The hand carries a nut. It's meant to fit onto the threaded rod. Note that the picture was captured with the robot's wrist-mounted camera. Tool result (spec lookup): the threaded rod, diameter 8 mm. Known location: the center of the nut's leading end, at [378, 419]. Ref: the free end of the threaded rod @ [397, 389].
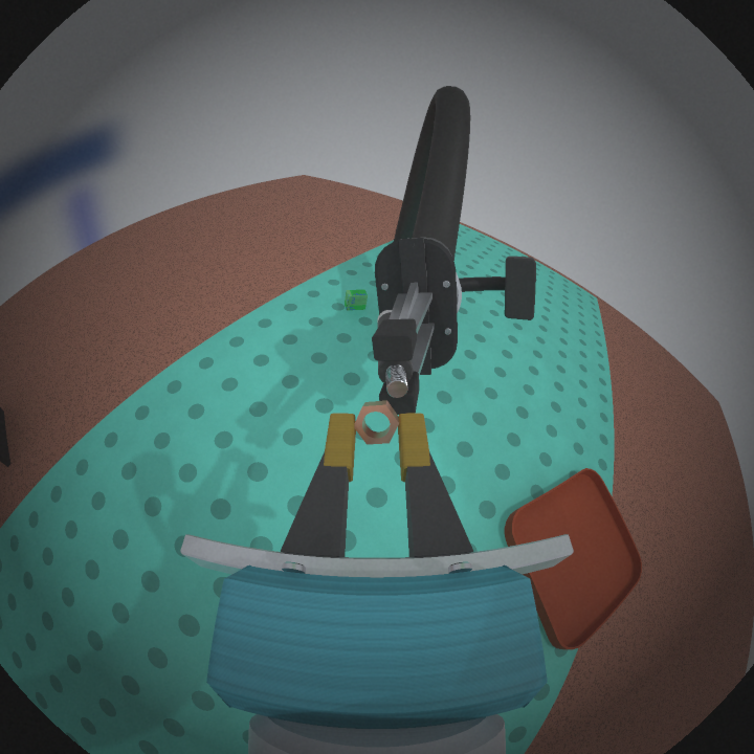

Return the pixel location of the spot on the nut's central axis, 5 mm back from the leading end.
[376, 423]

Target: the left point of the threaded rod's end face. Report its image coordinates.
[387, 390]

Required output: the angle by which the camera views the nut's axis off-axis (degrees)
17°

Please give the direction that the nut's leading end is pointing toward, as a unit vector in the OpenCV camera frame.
[0.10, -0.13, 0.99]

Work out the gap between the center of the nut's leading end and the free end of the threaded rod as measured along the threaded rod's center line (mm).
11.6 mm

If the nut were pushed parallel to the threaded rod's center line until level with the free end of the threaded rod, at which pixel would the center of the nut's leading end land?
[377, 400]

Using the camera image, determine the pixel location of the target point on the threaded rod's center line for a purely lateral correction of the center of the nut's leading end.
[399, 408]

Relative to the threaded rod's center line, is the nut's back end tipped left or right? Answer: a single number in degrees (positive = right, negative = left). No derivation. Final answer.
-4

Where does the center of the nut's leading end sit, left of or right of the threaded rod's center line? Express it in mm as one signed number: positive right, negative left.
-7.4

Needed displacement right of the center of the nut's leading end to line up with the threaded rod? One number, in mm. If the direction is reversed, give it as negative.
7.4

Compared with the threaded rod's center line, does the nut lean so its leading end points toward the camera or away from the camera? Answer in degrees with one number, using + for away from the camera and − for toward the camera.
23

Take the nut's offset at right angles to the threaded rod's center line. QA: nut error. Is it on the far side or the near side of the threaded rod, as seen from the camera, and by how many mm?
Far side, 4.2 mm

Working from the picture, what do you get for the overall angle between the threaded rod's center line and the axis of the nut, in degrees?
23°
